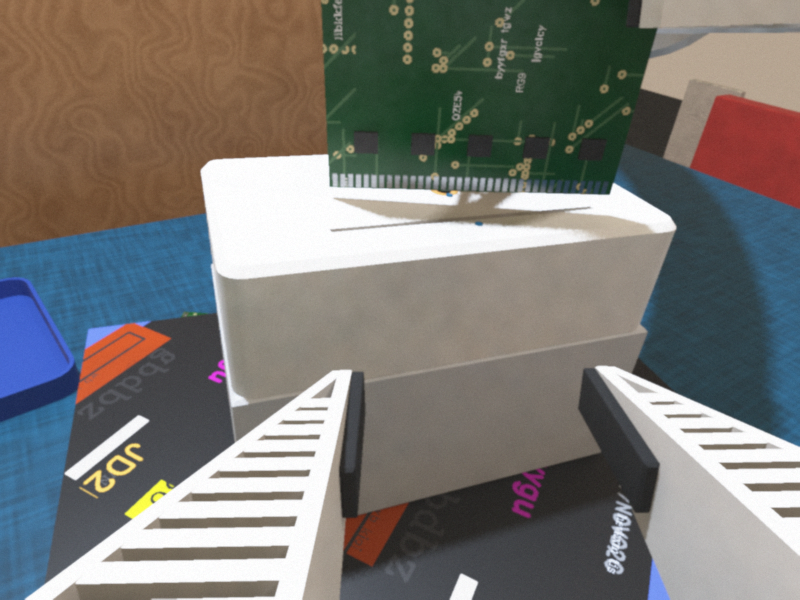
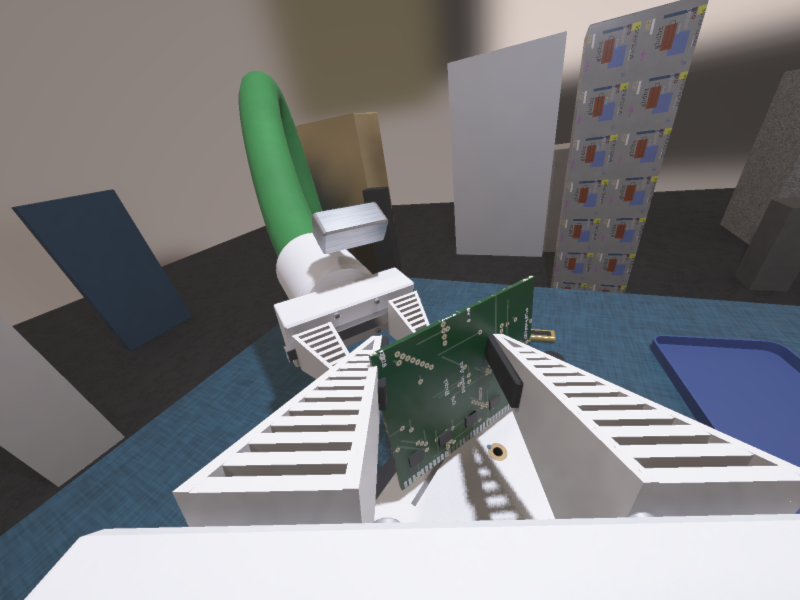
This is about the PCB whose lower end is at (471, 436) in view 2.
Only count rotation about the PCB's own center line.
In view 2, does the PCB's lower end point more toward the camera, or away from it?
away

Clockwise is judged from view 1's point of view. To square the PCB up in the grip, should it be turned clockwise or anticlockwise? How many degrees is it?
clockwise, 32°

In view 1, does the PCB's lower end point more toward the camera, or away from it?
away

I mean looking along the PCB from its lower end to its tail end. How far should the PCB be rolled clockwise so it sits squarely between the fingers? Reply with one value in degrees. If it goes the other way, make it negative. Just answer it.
-32

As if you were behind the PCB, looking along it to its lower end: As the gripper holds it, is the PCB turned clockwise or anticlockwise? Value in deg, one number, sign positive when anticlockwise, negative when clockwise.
32

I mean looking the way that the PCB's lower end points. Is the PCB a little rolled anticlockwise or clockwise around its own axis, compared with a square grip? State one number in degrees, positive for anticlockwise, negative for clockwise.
32
